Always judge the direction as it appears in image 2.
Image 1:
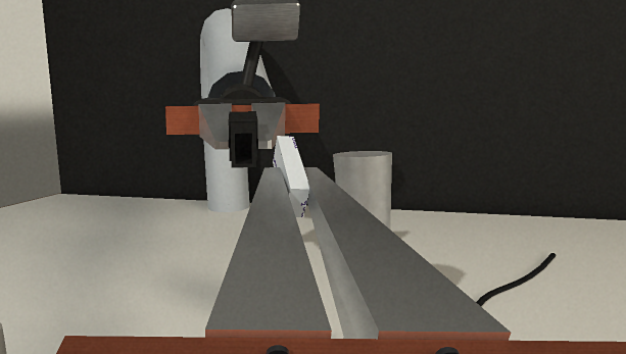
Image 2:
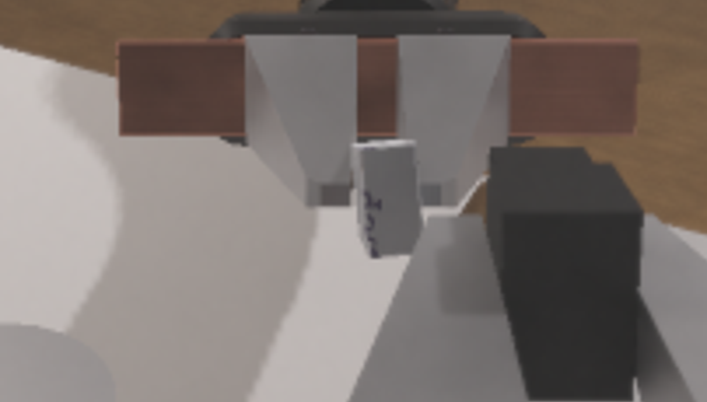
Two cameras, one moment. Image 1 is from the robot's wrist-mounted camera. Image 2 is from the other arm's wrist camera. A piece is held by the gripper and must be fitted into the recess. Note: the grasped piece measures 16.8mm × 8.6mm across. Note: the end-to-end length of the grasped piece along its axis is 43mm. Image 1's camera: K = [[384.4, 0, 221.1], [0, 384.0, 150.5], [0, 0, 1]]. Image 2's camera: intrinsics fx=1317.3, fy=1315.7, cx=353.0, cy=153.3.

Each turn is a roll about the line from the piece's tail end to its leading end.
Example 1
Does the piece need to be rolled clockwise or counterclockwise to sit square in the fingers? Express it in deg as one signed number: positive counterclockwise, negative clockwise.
-6
